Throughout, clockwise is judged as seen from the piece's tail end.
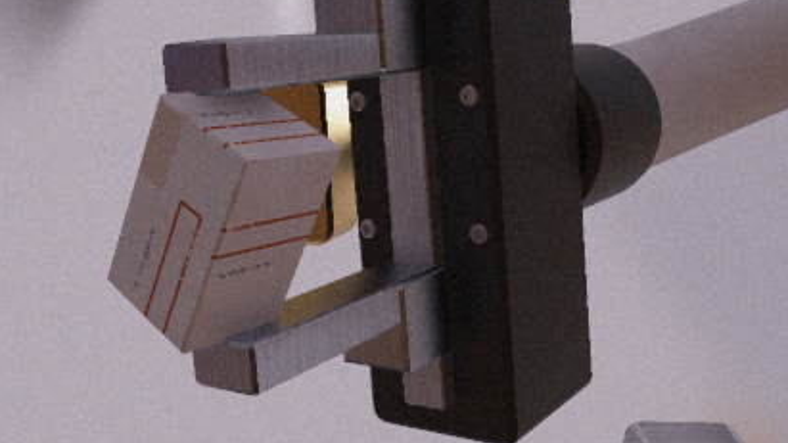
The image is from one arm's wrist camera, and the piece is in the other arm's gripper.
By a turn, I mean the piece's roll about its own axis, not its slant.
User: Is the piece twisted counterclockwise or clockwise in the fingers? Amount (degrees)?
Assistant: 30° counterclockwise
